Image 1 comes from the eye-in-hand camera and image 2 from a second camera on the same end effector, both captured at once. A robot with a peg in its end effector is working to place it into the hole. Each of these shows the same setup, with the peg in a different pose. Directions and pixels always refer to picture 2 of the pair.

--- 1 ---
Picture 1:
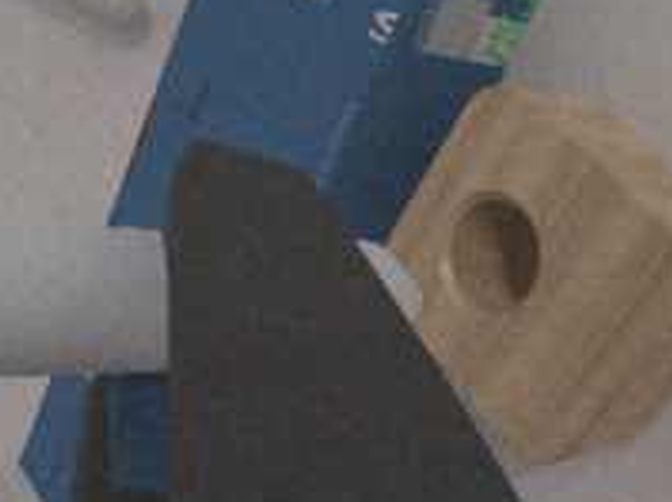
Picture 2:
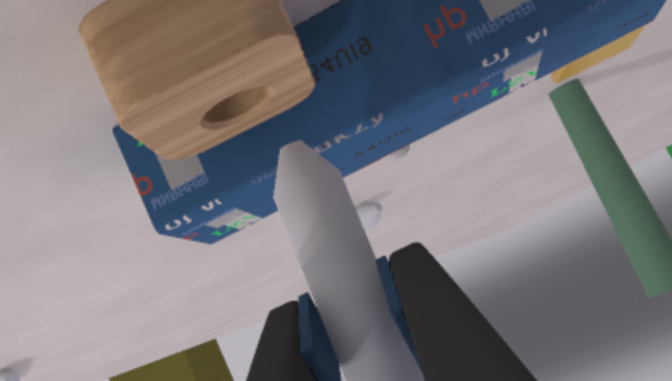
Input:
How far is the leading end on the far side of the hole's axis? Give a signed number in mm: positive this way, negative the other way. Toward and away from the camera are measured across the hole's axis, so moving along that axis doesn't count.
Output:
-1.2

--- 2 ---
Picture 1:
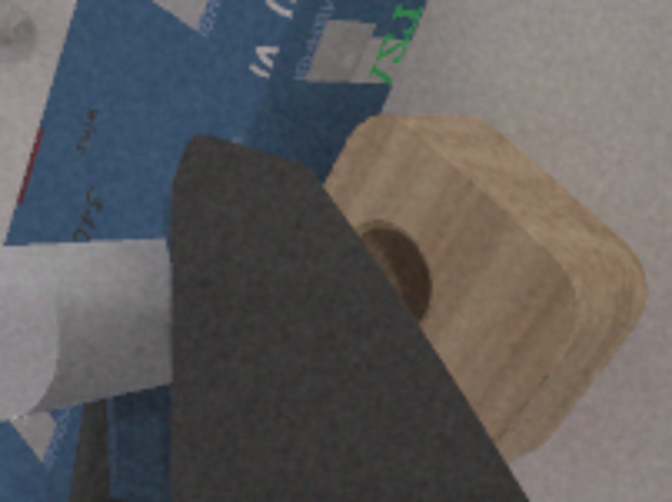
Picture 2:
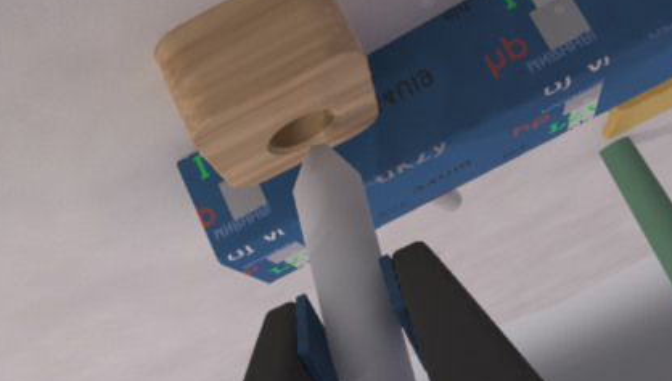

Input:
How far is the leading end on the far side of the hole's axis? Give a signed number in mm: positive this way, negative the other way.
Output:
1.8

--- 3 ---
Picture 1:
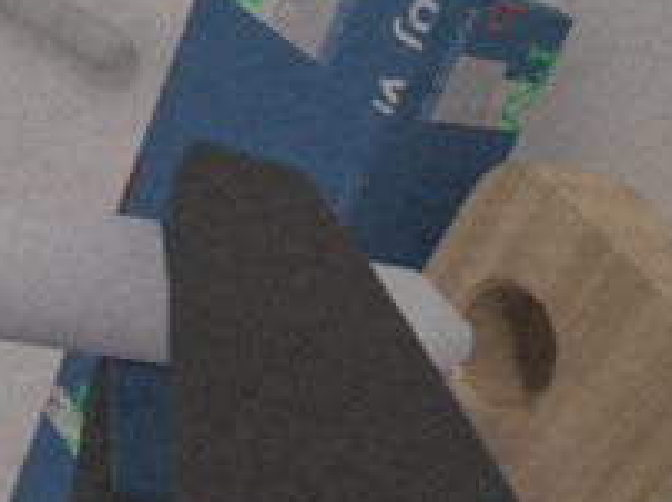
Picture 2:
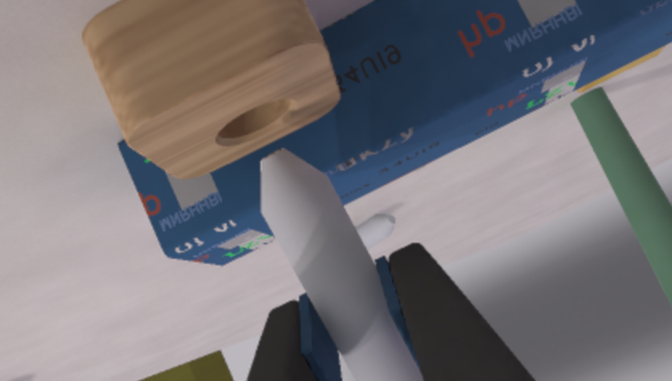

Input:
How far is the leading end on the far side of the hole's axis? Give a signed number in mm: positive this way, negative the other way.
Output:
1.7

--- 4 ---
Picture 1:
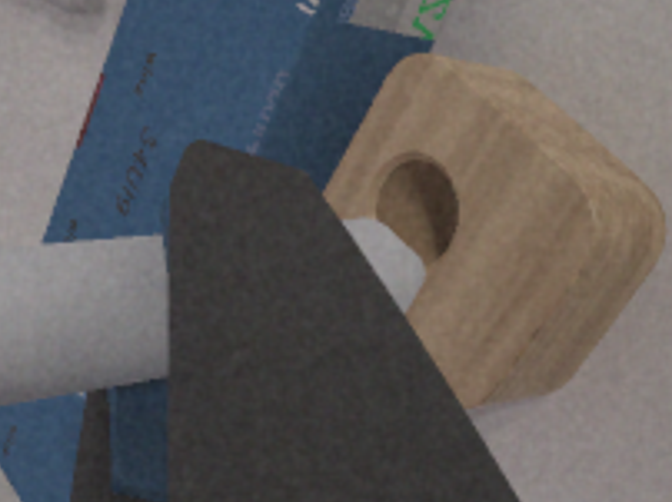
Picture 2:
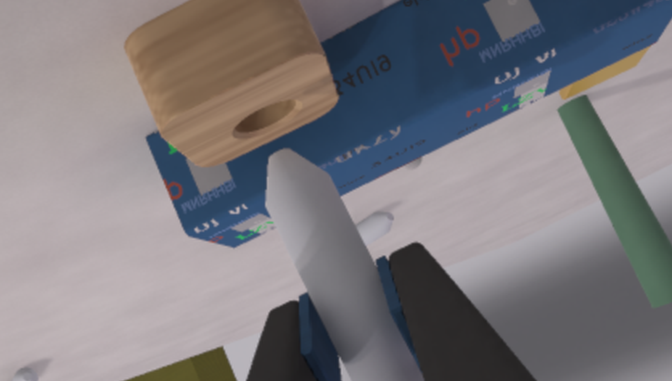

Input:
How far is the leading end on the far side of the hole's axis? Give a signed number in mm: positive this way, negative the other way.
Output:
-11.7

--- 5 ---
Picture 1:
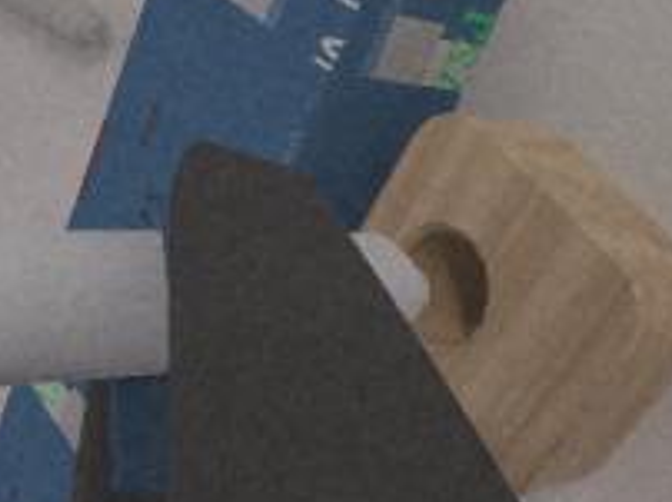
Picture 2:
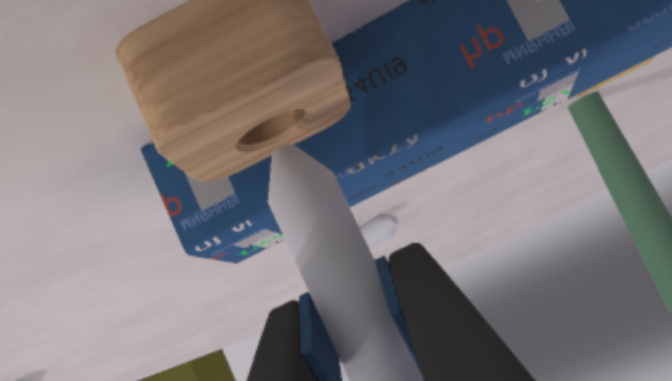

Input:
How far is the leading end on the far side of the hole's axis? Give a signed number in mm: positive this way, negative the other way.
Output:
0.0
